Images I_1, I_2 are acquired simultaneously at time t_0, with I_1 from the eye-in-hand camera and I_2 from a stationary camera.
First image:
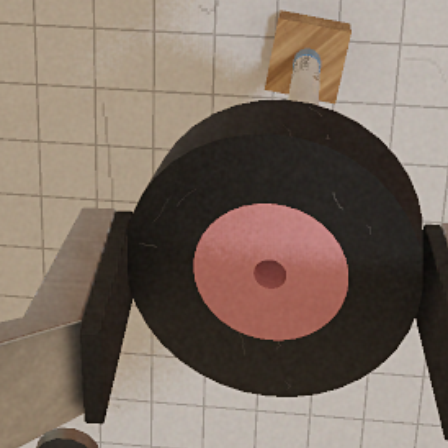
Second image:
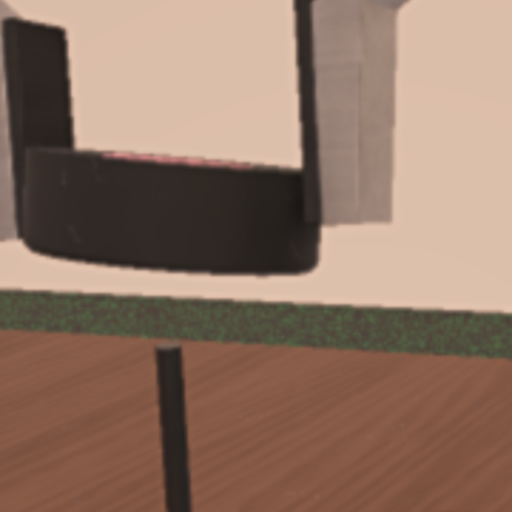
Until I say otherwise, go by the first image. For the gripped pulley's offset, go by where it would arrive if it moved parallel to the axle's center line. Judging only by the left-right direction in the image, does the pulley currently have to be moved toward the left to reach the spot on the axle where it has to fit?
No
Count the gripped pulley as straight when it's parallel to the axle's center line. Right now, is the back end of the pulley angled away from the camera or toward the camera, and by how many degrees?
Away from the camera, 6 degrees
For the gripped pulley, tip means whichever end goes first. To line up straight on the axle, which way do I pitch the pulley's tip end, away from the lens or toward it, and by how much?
Away from the lens, 6°
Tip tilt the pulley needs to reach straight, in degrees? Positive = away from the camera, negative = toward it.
+6°
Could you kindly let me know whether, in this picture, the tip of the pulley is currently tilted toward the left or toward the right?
The tip is tilted toward the right.
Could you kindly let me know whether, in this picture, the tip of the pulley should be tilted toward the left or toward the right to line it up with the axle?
The tip should be tilted toward the left.
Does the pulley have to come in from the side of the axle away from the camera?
Yes
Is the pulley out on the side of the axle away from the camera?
Yes
